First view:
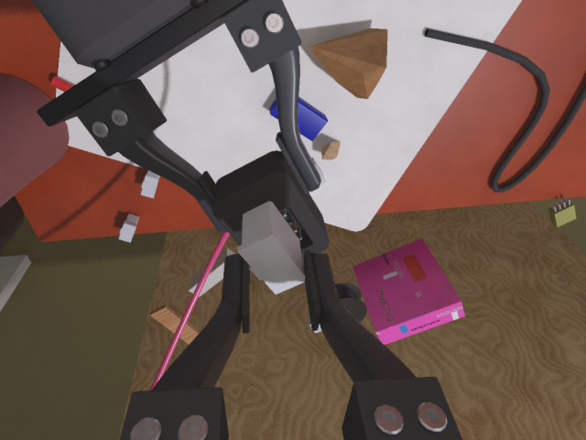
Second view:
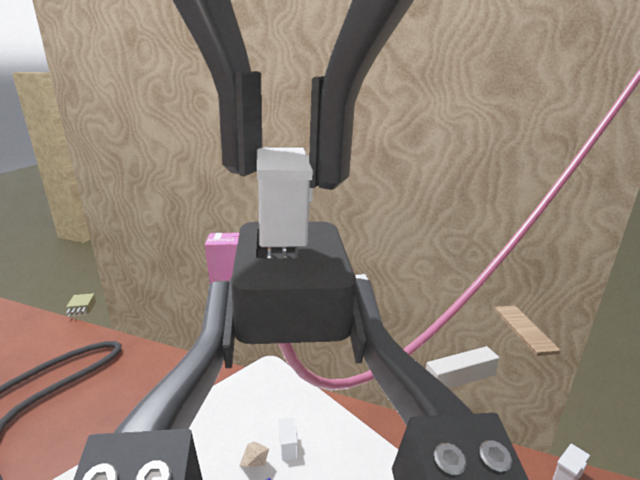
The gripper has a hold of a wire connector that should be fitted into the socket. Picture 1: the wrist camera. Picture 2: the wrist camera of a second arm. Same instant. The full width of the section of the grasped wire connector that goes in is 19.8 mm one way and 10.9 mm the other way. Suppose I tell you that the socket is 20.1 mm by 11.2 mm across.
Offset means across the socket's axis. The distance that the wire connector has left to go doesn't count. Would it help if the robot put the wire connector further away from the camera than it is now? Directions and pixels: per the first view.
Yes
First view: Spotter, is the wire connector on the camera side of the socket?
Yes
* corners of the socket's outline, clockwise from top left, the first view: (260, 219), (289, 206), (314, 244), (287, 255)
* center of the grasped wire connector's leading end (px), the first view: (271, 227)
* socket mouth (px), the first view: (288, 232)
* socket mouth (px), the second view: (276, 241)
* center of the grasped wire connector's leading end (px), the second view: (282, 230)
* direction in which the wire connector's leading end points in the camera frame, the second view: [-0.04, 0.91, 0.42]
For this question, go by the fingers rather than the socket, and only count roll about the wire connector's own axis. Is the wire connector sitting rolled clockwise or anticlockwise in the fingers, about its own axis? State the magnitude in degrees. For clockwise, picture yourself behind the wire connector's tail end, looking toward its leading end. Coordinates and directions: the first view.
anticlockwise, 31°
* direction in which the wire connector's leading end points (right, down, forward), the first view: [-0.07, -0.61, 0.79]
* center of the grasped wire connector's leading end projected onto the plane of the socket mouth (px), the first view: (270, 212)
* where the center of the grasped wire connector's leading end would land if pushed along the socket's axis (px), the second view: (281, 260)
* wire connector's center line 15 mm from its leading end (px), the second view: (282, 170)
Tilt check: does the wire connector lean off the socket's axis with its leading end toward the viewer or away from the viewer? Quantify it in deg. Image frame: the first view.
0°
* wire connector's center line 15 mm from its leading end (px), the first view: (273, 259)
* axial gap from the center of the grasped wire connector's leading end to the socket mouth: 8.3 mm
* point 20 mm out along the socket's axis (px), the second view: (276, 171)
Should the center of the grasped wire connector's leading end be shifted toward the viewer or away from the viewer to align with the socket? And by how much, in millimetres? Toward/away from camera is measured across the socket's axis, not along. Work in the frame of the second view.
away, 10.9 mm
